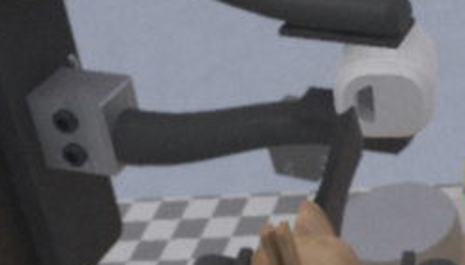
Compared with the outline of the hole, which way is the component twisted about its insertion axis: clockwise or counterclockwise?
It's twisted counterclockwise.

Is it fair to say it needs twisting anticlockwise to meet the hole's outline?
No

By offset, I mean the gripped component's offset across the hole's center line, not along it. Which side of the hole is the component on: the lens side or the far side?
the lens side

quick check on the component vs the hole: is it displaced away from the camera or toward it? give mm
toward the camera, 1.3 mm

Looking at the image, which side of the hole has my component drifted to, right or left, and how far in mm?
Left, 1.5 mm

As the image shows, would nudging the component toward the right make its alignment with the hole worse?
No

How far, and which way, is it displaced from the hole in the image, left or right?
1.5 mm left

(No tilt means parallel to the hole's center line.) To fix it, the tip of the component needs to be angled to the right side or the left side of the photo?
It needs to be angled to the left side.

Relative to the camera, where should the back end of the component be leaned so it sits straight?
Away from the camera

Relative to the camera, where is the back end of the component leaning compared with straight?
Toward the camera

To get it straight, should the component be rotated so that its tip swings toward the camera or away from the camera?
Toward the camera
